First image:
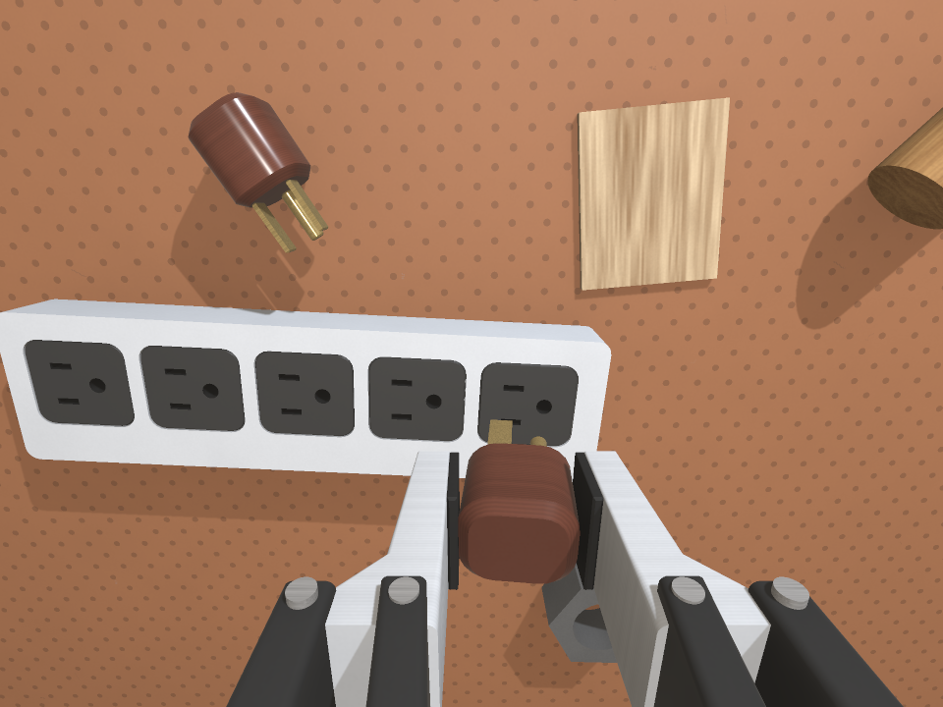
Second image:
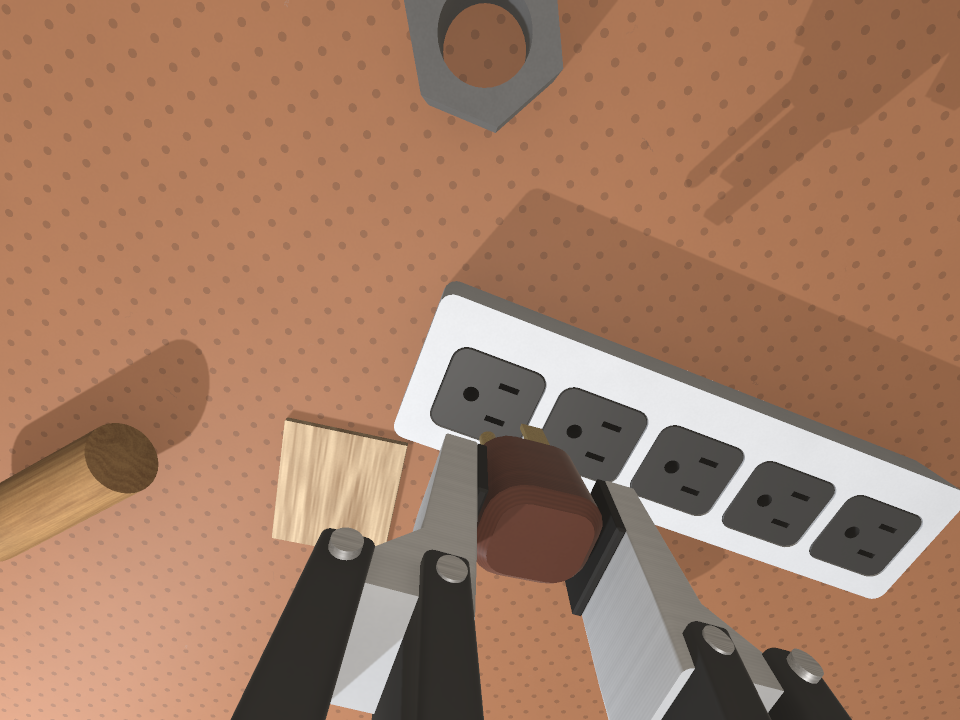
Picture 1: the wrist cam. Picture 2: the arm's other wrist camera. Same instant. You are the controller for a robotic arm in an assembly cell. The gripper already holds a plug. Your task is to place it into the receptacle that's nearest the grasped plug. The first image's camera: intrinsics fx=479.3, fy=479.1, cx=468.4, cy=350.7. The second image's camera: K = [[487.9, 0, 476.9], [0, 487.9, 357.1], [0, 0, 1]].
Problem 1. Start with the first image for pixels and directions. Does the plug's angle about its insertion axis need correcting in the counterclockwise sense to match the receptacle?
No.
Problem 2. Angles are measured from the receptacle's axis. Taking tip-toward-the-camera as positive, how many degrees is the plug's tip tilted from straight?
2 degrees
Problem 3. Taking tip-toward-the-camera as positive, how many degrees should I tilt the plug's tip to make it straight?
-2 degrees
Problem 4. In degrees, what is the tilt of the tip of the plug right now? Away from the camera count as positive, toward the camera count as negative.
-2°
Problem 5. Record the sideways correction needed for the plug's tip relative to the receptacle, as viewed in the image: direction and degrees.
Left, 7°
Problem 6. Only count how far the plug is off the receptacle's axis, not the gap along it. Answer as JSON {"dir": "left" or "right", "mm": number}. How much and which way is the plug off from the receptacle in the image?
{"dir": "left", "mm": 5.3}
